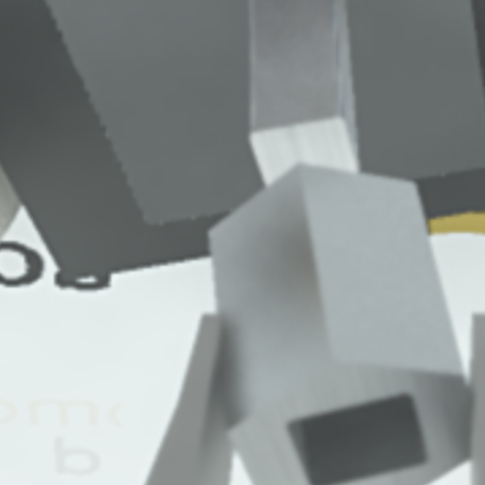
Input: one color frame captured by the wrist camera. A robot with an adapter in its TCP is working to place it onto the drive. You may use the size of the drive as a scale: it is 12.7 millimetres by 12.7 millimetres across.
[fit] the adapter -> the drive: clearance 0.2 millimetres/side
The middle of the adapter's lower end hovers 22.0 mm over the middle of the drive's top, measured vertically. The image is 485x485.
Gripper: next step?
Swing the adapter's rear end 5° left, pivoting on its leading end. Shift the adapter 1.8 mm left and 5.8 mm away from the camera. Then push it straight on.
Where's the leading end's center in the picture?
(324, 246)
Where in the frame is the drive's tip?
(306, 160)
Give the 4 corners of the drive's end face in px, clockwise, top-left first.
(248, 133), (343, 116), (361, 186), (271, 201)
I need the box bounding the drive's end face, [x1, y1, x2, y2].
[248, 116, 361, 201]
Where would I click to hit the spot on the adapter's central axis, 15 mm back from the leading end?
(341, 340)
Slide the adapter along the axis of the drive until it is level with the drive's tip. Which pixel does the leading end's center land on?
(318, 127)
